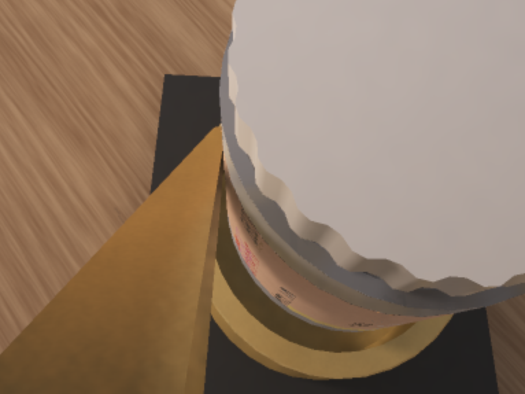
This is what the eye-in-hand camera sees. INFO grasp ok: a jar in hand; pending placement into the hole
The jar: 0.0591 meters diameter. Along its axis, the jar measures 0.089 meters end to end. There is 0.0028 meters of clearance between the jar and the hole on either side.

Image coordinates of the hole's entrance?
(331, 209)
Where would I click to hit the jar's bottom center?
(342, 199)
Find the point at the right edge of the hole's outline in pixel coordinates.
(452, 211)
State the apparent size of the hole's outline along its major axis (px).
263 px
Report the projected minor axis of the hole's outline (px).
239 px
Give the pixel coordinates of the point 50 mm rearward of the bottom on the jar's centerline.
(381, 140)
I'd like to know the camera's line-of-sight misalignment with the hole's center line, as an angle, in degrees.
16°
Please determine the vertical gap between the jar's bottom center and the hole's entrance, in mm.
6.0 mm
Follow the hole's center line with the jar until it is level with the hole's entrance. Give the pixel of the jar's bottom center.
(338, 205)
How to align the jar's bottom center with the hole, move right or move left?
Left
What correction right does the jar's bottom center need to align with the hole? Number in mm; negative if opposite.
-1.9
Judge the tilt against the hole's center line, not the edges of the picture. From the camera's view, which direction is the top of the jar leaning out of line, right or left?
Left
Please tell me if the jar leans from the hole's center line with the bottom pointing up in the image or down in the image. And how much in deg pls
Up, 2°
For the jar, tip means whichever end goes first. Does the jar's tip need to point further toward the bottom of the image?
Yes
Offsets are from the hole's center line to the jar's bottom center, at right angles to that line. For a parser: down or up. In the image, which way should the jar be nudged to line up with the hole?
down
